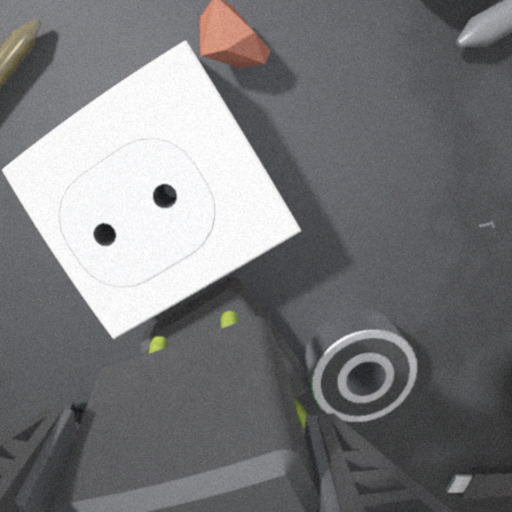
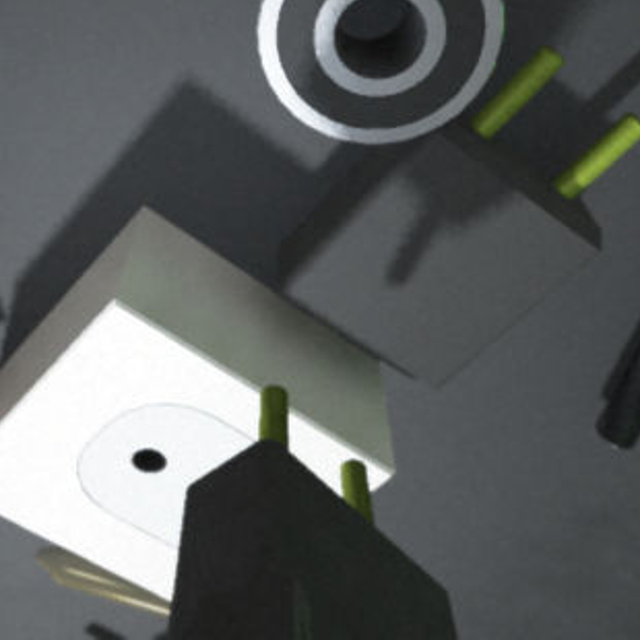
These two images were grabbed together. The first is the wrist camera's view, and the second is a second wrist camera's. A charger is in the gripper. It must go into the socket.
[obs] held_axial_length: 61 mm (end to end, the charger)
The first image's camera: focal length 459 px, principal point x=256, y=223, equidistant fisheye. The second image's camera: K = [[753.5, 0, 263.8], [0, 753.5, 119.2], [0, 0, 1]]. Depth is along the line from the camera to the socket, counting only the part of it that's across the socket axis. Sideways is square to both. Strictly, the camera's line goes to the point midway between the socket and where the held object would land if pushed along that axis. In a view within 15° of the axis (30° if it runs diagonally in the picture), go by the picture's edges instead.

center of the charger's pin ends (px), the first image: x=194, y=331
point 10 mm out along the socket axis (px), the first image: x=124, y=224
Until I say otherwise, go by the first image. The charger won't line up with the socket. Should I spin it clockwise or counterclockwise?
Spin it 10° counterclockwise.
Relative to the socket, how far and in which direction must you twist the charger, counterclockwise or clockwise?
Twist it 10° counterclockwise.
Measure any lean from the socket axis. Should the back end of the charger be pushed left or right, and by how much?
Left, 3°
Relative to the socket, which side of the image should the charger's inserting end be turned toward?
Right
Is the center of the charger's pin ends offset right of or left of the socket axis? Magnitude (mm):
right, 26.5 mm
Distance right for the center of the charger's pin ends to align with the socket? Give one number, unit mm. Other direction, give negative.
-26.5
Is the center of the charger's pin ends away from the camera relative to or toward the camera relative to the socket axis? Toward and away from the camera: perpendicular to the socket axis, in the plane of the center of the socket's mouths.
away
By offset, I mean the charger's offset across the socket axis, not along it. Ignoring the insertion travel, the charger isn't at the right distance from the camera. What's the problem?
It's too far from the camera.
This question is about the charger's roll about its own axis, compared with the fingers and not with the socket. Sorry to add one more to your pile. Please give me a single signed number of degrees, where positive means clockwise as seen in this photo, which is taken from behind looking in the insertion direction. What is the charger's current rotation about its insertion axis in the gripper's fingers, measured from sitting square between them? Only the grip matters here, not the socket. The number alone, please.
-21
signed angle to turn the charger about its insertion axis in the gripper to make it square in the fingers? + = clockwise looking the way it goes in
+21°
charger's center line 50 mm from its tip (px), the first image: x=183, y=476
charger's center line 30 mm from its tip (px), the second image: x=326, y=629
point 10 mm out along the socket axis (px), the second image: x=185, y=538
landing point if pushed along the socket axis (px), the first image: x=197, y=317
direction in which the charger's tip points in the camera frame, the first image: [-0.08, -0.24, 0.97]
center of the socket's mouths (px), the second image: x=192, y=485
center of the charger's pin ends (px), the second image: x=314, y=430
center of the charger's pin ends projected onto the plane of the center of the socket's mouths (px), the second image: x=312, y=388
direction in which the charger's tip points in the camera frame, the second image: [0.01, -0.39, 0.92]
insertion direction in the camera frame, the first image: [-0.04, -0.21, 0.98]
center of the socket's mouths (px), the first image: x=134, y=215
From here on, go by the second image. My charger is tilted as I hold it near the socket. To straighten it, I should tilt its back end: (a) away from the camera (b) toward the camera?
a
